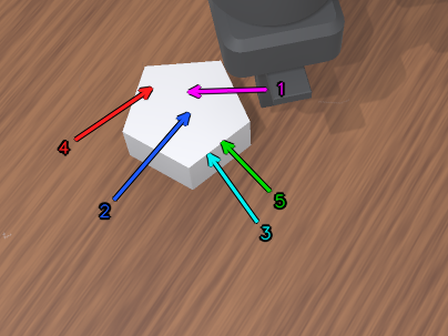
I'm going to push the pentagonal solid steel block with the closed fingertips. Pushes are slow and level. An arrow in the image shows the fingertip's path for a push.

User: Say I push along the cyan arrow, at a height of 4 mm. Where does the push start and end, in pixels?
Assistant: From [256, 221] to [209, 155]

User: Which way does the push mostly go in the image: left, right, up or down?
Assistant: up

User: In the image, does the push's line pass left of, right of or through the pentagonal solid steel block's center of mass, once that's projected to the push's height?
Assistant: Through it

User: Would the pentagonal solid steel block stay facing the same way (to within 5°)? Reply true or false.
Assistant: true
